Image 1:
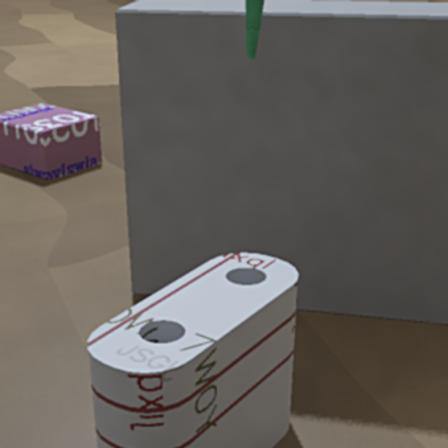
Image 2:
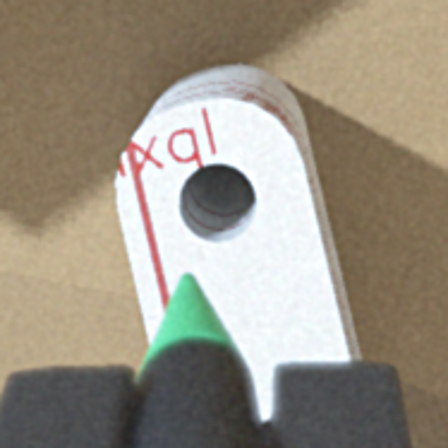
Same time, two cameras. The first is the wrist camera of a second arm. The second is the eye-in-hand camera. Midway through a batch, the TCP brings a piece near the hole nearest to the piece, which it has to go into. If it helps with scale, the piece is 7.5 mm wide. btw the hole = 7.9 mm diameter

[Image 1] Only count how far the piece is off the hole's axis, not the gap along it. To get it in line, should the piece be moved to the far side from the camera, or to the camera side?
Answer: To the camera side, 0.6 mm.

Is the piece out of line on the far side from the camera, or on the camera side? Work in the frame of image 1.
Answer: On the far side from the camera, 0.6 mm.

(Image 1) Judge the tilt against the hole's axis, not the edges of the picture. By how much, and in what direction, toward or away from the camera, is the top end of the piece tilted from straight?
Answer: 3.3° toward the camera
